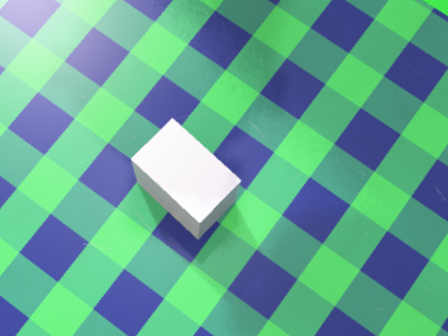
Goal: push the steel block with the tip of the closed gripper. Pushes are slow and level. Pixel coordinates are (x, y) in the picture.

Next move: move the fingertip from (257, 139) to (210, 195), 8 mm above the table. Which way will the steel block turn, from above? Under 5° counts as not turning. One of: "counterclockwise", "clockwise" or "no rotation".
clockwise
